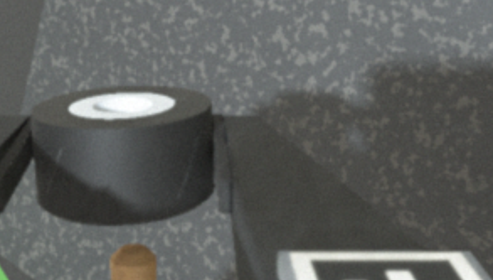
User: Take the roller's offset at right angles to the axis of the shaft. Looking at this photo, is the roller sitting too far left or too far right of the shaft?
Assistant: It's sitting too far left.

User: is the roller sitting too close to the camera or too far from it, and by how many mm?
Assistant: too far from the camera, 3.1 mm

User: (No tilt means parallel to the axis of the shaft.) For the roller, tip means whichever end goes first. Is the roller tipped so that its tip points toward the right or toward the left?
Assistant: Its tip points toward the right.
